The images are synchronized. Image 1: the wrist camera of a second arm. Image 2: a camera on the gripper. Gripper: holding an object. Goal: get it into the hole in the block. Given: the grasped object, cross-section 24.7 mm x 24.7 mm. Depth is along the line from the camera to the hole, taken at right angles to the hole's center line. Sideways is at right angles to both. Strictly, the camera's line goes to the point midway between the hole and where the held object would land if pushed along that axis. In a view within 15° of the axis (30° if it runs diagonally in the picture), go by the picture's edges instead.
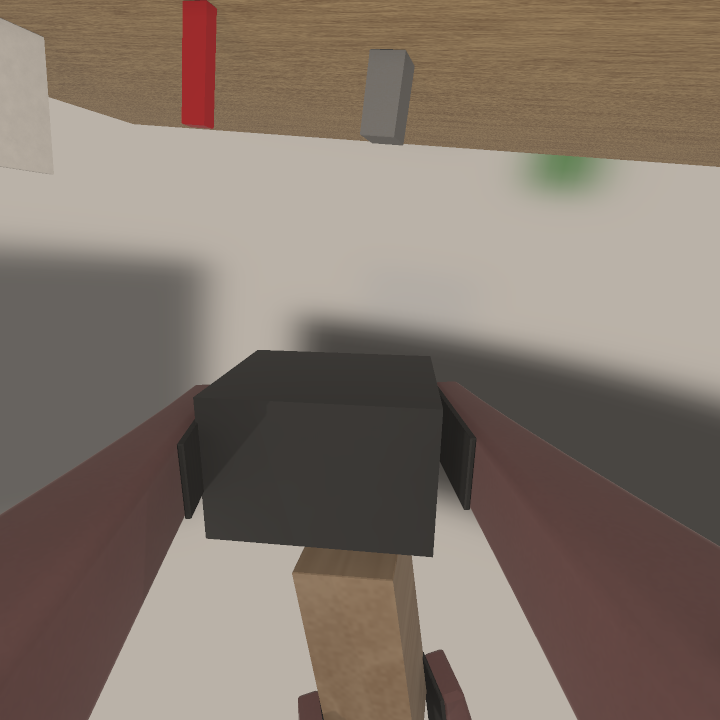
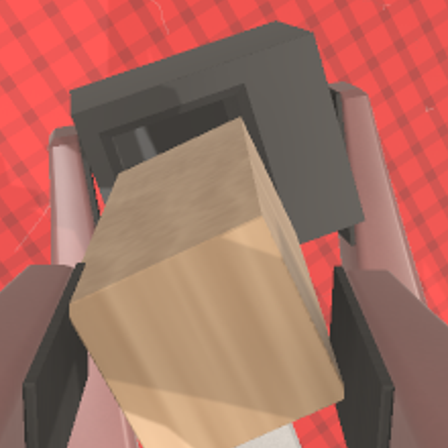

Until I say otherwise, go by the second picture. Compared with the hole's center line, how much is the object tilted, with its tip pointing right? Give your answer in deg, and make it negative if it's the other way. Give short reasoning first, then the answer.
Tip at [208, 204]
50 mm back along its center line: [209, 300]
If it were straight, that would be at [265, 301]
The difference has a component of 47.8 px left
At about 7.51 px/mm, that's 47.8 / 7.51 = 6.4 mm
Its tail end leans asin(6.4 / 50) = 7° that way, so its tip points right
=> 7
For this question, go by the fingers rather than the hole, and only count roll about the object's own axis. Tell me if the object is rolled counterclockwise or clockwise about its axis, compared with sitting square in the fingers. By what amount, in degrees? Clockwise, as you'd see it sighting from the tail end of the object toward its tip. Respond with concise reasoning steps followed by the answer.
Across its tip, its midline runs from [149, 231] to [268, 176]
Square in the fingers, that would run from [142, 202] to [274, 205]
So it's rolled about 27° counterclockwise
=> 27° counterclockwise
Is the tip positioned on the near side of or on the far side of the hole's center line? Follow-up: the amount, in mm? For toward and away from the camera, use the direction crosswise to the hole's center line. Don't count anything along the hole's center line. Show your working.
The second picture: tip at [208, 204], hole at [196, 178]
The first picture: tip at [353, 539], hole at [355, 496]
Let g be the gap along the axis, d the offset away from the second picture's camera, and s the offset to the right in the second picture
s ≈ -0.3 mm
In the second picture it looks 5.3 mm out along the axis: 0.27 g + 0.96 d = 5.3
In the first picture it looks 10.8 mm out along the axis: 0.85 g + 0.51 d - 0.15 s = 10.8
Solving: g = 11.2 mm, d = 2.4 mm
=> 2.4 mm to the far side
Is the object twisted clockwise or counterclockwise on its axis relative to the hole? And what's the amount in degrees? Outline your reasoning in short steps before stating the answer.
Across its tip, its midline runs from [149, 231] to [268, 176]
Matched to the hole, that would run from [145, 223] to [271, 184]
So it's rolled about 8° counterclockwise
=> 8° counterclockwise
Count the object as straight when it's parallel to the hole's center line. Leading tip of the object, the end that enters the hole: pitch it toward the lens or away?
Toward the lens
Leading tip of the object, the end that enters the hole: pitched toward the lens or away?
Away
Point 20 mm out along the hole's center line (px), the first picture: [354, 561]
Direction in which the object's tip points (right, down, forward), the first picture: [-0.13, -0.95, -0.30]
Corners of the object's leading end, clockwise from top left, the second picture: [118, 173], [240, 116], [296, 233], [178, 287]
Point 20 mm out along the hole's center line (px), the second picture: [211, 205]
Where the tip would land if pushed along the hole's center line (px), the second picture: [200, 189]
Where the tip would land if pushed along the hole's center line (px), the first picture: [353, 501]
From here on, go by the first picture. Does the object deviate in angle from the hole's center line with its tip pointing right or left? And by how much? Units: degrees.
8° left
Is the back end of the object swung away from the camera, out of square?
Yes
